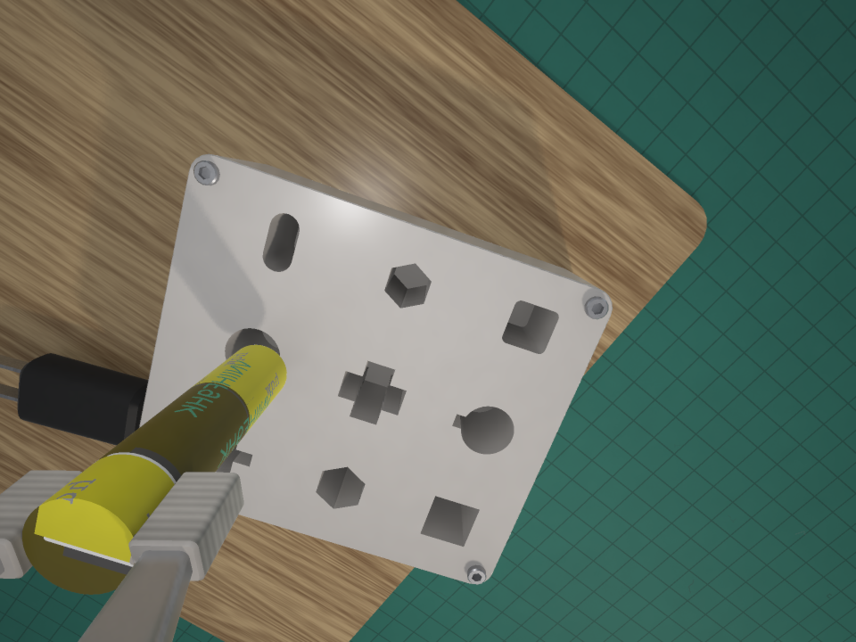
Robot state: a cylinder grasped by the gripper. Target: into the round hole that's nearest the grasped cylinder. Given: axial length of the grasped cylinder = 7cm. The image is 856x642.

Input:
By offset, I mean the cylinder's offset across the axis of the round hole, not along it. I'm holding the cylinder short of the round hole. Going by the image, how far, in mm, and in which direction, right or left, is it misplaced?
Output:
6 mm, right
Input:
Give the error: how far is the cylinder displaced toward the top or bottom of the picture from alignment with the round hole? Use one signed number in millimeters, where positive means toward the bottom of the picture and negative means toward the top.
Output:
+1 mm
